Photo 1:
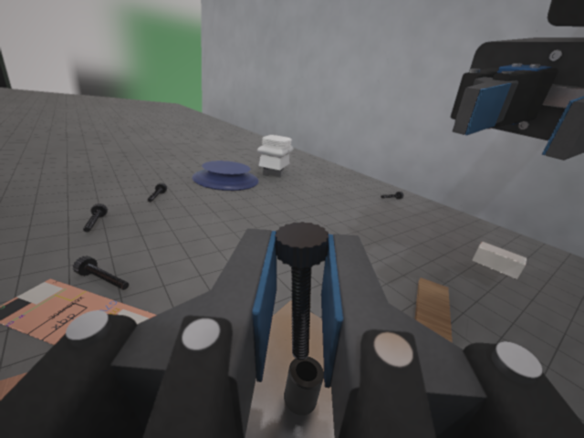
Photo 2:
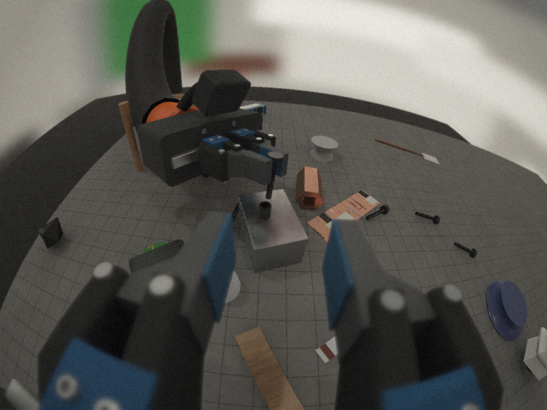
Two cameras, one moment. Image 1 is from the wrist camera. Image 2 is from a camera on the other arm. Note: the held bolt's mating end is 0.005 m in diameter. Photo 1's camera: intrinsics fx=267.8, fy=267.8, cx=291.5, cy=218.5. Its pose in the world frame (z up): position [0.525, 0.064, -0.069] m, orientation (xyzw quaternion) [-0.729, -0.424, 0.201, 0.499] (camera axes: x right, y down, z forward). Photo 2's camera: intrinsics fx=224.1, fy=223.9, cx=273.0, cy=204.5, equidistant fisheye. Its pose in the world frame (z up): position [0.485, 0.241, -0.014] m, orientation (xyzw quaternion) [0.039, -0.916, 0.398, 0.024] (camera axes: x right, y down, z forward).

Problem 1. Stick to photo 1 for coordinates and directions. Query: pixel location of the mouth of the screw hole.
(306, 370)
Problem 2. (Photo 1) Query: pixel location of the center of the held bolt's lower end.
(300, 353)
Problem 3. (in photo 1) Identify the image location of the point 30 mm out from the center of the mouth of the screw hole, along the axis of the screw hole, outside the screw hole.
(325, 290)
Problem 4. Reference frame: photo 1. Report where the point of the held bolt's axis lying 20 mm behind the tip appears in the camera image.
(301, 298)
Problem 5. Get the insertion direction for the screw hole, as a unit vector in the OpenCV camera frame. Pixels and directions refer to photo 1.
[-0.13, 0.90, 0.42]
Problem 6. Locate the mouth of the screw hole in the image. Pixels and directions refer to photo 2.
(265, 205)
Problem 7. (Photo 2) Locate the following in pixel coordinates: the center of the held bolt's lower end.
(268, 197)
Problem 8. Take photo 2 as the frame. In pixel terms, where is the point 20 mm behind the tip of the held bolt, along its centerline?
(271, 176)
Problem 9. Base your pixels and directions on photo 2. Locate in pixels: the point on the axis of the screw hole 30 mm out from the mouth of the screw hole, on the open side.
(267, 175)
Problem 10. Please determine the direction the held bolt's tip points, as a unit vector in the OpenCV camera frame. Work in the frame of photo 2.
[-0.15, 0.79, 0.59]
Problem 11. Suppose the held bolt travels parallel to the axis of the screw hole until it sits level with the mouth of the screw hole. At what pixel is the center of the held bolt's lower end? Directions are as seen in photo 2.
(267, 203)
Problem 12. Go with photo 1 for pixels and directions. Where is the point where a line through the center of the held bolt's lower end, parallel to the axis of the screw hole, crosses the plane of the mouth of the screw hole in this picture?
(297, 368)
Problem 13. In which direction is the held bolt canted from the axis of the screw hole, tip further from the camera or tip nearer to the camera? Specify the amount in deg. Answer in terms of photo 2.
7 degrees nearer
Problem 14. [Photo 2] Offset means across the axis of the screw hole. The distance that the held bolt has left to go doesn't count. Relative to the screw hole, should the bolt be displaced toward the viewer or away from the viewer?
Toward the viewer
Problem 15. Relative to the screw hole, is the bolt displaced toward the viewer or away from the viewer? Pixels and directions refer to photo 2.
Away from the viewer
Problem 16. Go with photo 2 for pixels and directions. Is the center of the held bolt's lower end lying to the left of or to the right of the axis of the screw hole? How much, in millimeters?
2.0 mm right
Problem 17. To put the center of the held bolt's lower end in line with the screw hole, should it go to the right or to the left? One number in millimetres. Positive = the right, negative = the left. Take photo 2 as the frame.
-2.0
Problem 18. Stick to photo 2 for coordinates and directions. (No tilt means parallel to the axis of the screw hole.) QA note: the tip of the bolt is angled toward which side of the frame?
Left
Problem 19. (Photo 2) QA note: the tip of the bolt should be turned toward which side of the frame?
Right
